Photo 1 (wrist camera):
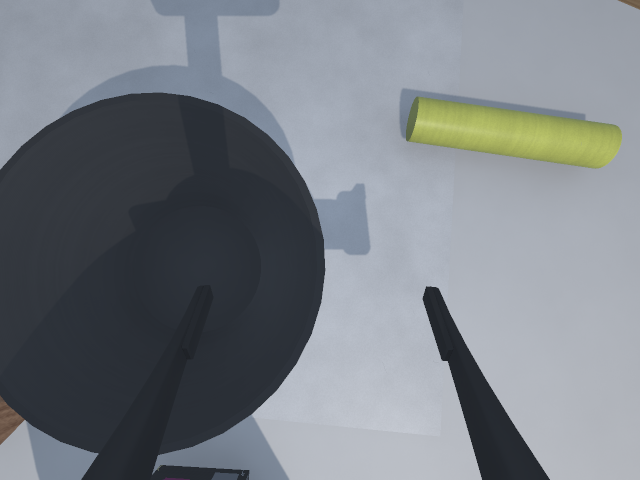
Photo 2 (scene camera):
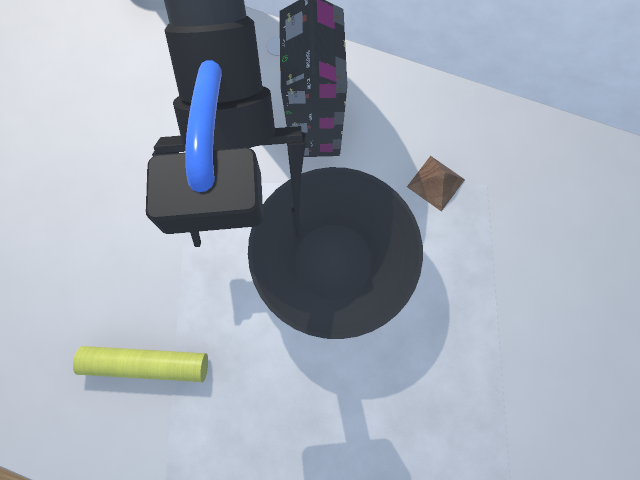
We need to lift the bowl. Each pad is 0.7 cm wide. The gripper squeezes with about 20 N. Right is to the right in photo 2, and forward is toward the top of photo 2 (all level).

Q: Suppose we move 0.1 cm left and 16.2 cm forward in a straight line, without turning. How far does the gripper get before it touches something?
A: About 3.6 cm
